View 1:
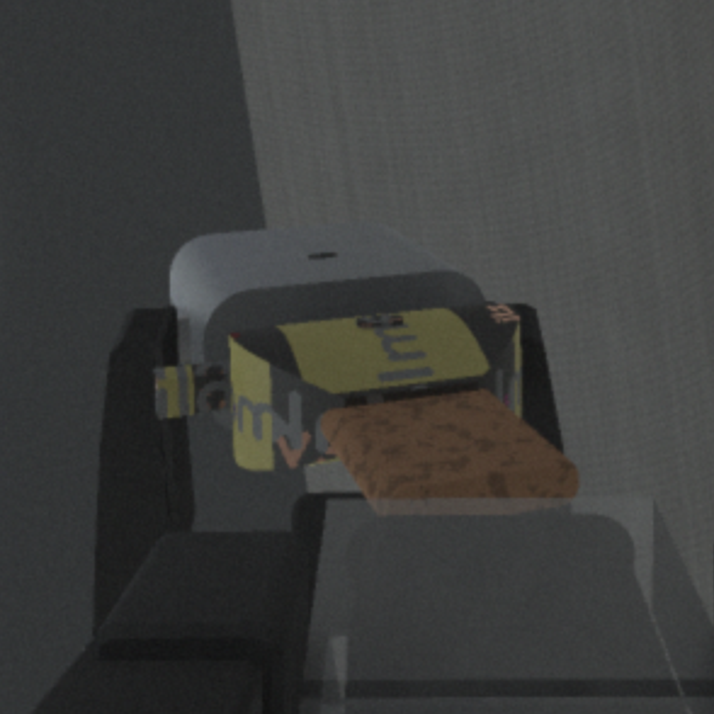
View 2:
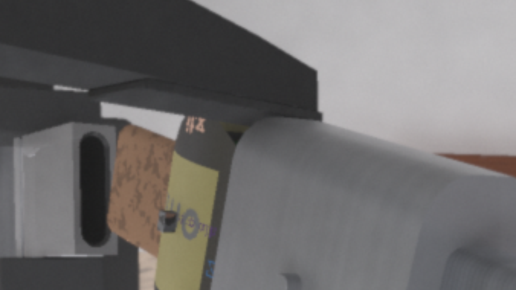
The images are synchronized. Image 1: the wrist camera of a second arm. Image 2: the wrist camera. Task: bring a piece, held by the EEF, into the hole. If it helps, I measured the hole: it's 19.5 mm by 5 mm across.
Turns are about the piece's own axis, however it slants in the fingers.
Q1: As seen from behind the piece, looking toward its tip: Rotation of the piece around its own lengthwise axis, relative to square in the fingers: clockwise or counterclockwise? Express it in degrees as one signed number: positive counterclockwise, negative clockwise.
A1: -0.4

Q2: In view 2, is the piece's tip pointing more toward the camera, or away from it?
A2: Away
